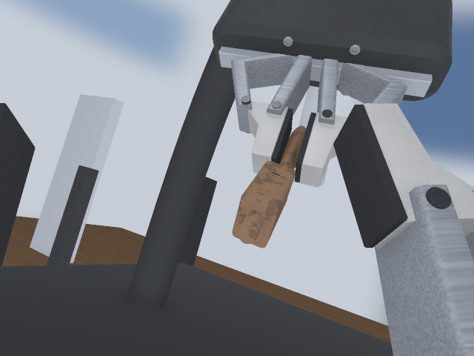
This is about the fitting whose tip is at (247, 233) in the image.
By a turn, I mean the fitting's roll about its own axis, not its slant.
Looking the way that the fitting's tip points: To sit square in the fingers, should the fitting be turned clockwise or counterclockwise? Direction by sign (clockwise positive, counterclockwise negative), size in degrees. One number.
8
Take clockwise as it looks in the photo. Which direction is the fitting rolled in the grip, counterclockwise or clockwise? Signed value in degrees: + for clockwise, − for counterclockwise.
8
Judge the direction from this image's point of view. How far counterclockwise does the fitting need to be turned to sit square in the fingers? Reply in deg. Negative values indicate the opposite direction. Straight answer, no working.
8
